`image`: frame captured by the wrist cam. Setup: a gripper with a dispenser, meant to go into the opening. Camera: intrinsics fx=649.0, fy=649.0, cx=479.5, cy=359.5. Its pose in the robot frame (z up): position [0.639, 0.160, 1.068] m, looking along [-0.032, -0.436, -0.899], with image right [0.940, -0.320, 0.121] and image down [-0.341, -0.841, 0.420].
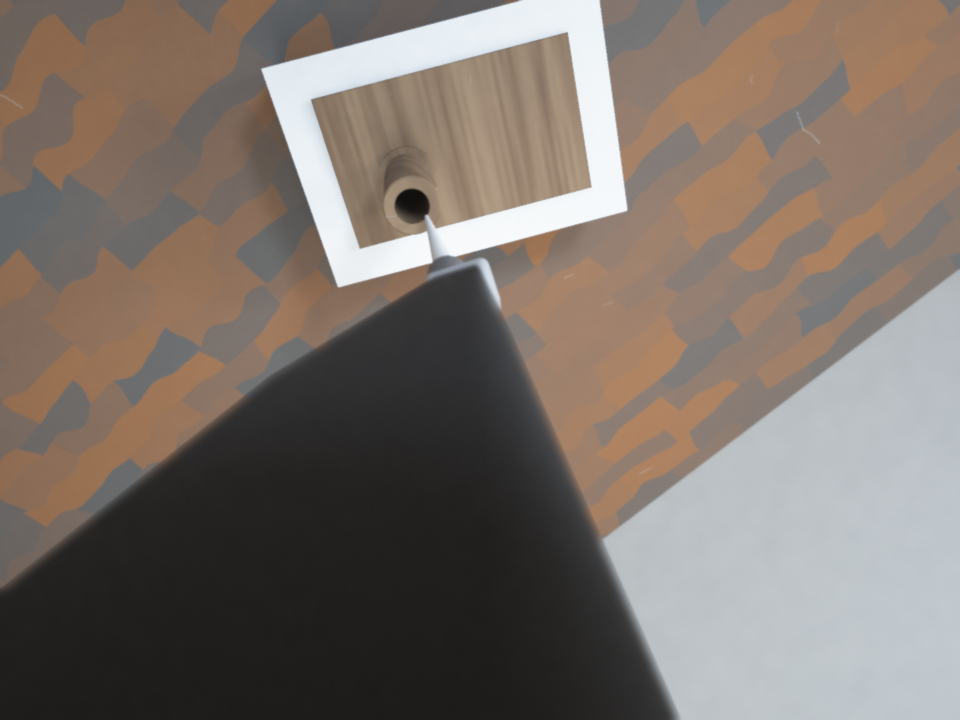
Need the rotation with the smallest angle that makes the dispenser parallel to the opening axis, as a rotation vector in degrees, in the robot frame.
[-4, -2, 0]

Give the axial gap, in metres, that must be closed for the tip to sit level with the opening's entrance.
Unclear from nearly end-on: probably 0.0000 to 0.0090 m. A side view would help.

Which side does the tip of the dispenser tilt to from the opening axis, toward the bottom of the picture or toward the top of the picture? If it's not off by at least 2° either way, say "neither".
Up

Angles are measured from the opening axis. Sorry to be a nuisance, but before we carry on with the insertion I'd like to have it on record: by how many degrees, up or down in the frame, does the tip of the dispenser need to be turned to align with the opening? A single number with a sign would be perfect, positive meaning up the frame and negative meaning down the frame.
-3°

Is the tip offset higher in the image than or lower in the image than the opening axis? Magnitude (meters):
0.0029 m lower
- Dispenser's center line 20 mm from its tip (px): (434, 239)

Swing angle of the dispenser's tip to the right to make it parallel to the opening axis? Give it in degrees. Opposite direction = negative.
3
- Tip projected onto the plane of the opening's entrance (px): (426, 216)
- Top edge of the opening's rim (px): (411, 188)

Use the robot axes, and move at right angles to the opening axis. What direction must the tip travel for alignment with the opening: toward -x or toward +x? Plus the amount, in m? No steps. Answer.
0.0025 m -x
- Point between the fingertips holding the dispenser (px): (479, 335)

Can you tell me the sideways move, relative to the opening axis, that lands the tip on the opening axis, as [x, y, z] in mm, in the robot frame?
[-2.5, 3.9, 0.0]
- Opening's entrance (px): (412, 206)
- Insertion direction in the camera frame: [-0.12, -0.42, 0.90]
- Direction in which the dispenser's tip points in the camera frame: [-0.17, -0.47, 0.87]

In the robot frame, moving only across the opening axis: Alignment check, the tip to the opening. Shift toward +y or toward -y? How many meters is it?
0.0039 m +y
